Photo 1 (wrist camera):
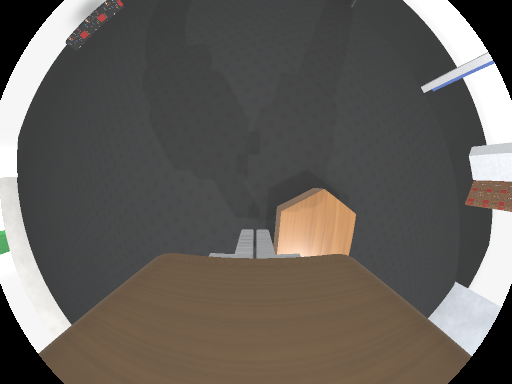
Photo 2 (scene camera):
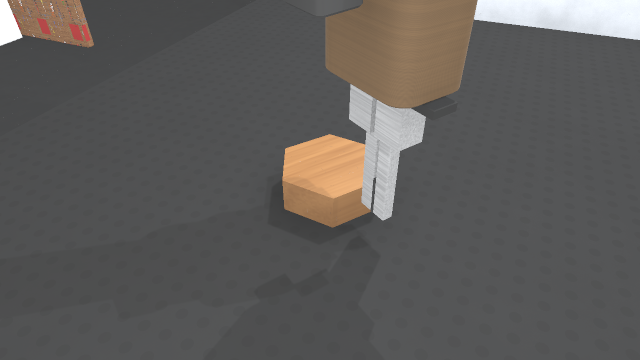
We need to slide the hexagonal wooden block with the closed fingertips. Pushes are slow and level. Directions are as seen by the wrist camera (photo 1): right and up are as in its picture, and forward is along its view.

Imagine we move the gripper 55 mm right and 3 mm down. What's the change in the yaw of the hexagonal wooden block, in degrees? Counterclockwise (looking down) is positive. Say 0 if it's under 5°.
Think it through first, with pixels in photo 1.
The push goes from [255, 233] to [312, 234].
In photo 1, it goes mostly right.
The center of mass is at [313, 232].
The push's line passes through the center of mass.
Pushing right, through the center of mass, slides it with almost no turn.
Answer: 0

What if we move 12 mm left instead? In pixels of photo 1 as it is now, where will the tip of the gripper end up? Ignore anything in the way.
[241, 233]

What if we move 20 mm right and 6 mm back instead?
[277, 235]
